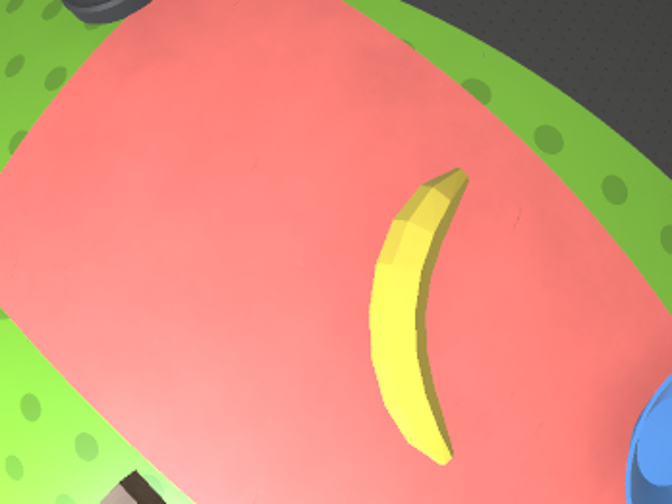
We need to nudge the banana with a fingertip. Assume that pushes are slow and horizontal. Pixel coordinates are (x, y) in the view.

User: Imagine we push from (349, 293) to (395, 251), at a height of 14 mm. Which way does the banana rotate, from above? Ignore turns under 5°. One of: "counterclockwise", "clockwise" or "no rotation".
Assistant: clockwise
